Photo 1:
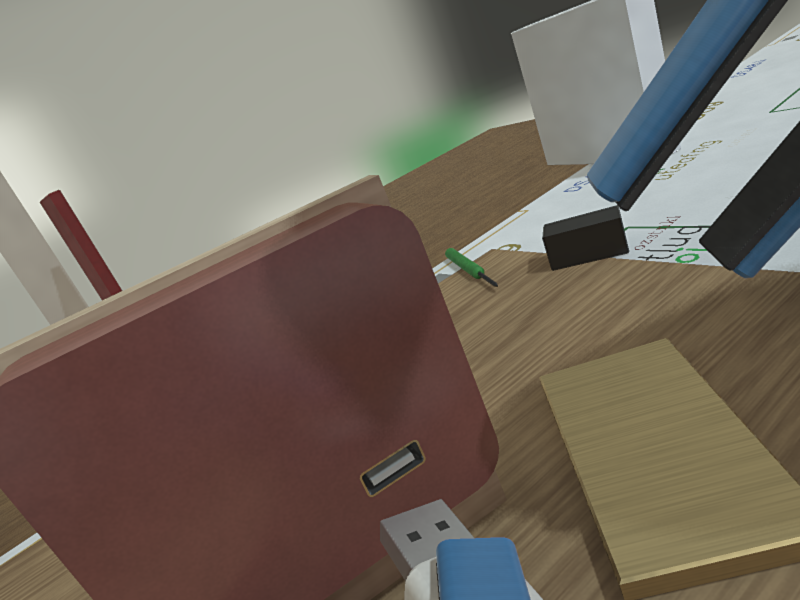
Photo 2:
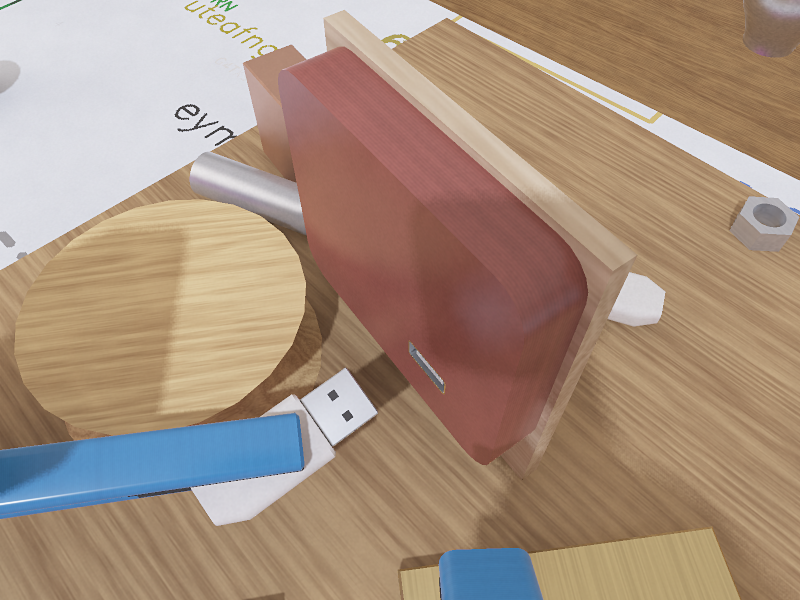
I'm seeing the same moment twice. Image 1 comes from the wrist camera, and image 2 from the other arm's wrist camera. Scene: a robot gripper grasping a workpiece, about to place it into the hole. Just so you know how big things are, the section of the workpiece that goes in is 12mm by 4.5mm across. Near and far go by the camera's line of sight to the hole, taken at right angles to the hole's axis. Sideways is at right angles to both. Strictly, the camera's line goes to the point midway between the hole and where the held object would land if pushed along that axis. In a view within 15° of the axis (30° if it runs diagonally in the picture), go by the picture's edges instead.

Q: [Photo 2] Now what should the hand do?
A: Tilt the workpiece's back end 4 deg toward the top of the picture and 8 deg nearer to the camera, pivoting on its tip. Turn it 21 deg anticlockwise, as seen from its back end. Shift the workpiece 3.2 mm toward the bottom of the picture and 1.4 mm nearer to the camera. Then push it straight in.
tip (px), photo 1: (410, 518)
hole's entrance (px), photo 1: (393, 468)
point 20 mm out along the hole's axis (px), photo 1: (442, 524)
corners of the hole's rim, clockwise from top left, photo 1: (360, 476), (415, 440), (424, 460), (370, 496)
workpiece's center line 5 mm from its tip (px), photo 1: (425, 538)
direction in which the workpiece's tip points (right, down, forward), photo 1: [-0.47, -0.33, 0.82]
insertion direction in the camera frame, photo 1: [-0.42, -0.20, 0.89]
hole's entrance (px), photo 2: (426, 367)
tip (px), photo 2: (362, 390)
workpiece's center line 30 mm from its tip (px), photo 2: (243, 476)
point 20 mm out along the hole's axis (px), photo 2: (350, 415)
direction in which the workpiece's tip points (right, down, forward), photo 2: [0.80, -0.56, 0.19]
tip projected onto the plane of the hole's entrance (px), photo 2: (417, 356)
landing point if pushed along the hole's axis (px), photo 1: (378, 477)
